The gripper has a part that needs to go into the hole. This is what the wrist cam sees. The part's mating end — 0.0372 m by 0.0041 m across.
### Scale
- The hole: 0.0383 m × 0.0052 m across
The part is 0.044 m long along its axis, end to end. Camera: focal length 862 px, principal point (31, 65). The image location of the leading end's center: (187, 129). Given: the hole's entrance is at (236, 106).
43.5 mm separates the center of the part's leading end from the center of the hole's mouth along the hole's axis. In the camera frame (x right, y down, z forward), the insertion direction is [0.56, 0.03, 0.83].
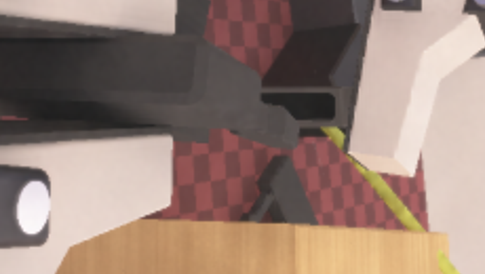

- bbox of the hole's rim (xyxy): [148, 93, 335, 121]
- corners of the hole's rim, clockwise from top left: (148, 93), (335, 93), (335, 121), (148, 118)
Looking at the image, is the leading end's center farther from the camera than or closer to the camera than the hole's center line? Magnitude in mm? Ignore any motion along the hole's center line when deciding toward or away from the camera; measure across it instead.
8.4 mm closer
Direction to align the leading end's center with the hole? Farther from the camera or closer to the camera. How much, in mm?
8.4 mm farther
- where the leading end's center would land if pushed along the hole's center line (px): (279, 122)
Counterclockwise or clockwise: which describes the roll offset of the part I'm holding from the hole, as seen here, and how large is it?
Clockwise, 2°.
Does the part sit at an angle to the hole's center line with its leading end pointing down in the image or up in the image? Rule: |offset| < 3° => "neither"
down
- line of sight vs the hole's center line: 20°
